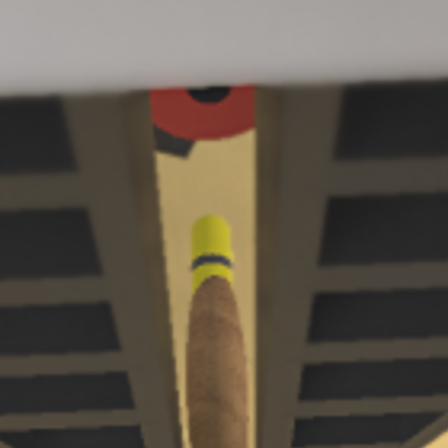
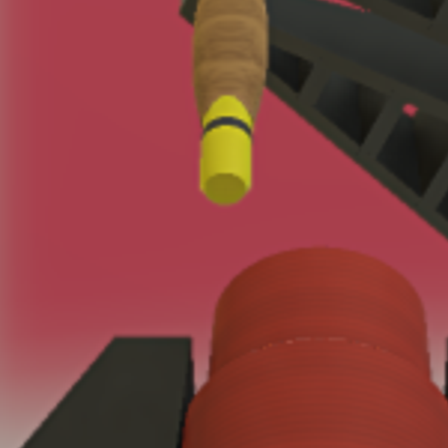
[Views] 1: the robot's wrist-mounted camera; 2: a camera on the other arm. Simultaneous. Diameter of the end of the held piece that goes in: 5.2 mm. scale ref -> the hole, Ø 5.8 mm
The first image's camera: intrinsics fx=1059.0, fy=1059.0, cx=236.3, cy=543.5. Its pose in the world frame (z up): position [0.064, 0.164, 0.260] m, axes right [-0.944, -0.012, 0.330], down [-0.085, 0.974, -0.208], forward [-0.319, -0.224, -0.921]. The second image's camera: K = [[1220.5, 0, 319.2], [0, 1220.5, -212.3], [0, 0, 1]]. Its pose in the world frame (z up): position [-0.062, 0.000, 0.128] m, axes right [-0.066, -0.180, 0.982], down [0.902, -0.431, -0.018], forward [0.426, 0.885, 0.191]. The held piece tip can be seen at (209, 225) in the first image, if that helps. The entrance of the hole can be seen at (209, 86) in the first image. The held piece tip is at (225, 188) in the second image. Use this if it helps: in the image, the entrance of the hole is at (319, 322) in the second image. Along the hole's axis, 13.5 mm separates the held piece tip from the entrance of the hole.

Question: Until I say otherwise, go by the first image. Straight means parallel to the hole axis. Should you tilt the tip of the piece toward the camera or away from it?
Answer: away
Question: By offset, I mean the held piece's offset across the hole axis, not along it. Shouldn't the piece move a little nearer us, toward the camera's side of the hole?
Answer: Yes
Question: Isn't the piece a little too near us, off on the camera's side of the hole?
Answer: No
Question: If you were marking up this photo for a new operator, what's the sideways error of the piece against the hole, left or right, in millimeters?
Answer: Left, 0.8 mm
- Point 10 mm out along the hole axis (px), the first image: (212, 148)
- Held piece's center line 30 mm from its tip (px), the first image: (218, 433)
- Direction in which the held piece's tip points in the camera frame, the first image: [-0.04, -0.94, 0.34]
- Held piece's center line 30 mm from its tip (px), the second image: (231, 9)
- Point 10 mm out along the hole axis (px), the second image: (319, 239)
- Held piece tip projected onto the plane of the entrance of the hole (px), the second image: (214, 296)
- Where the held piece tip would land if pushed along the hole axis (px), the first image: (206, 145)
